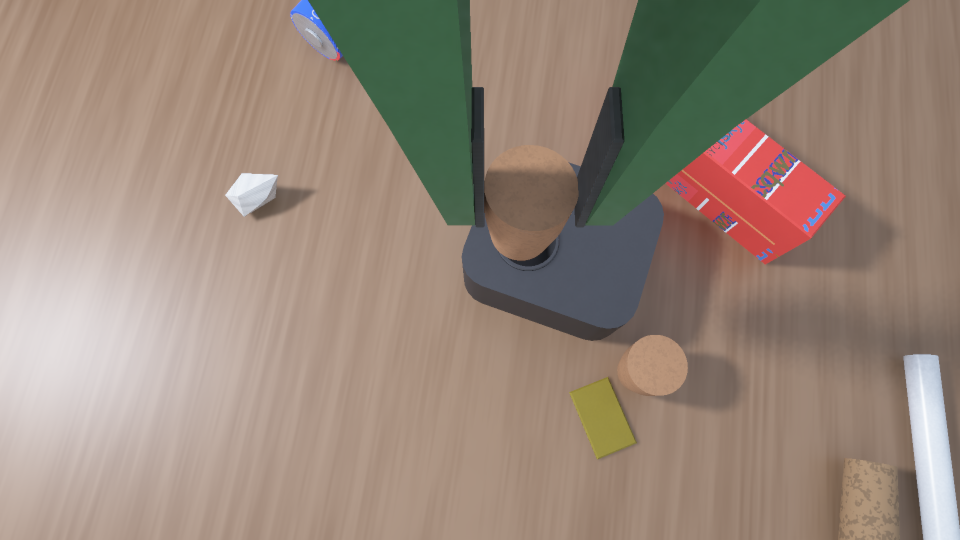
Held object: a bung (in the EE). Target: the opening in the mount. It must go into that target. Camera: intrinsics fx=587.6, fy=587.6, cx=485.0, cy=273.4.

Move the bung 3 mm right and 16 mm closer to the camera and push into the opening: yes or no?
No. That move goes the wrong way. Swing the bung's back end 3.5° closer to the camera, pivoting on its leading end. Shift the bung 3 mm right and 16 mm farther from the camera. Then slide it straight in.
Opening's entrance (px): [527, 239]
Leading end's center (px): [520, 232]
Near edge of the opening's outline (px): [521, 265]
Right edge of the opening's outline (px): [555, 245]
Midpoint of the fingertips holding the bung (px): [529, 207]
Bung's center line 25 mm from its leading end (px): [530, 190]
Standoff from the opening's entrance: 52 mm
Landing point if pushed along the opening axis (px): [509, 280]
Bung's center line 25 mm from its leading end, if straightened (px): [527, 196]
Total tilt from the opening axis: 3.6°
